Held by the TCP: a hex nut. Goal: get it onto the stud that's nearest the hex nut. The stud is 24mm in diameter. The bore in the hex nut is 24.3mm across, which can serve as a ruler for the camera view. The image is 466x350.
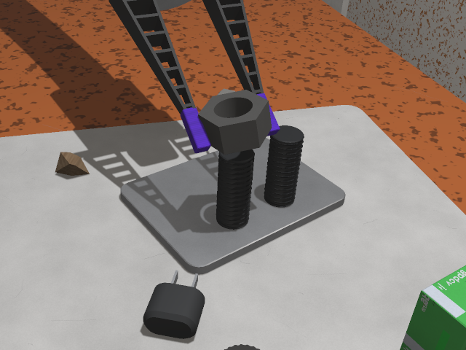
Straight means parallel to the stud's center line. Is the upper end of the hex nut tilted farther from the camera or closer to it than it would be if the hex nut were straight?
closer
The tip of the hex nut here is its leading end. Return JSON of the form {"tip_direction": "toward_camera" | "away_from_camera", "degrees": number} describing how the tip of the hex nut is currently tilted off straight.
{"tip_direction": "away_from_camera", "degrees": 3}
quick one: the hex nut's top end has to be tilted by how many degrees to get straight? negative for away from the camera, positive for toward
-3°
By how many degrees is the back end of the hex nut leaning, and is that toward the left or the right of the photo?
11°, toward the left.
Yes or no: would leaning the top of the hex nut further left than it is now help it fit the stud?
no
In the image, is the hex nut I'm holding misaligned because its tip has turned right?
Yes
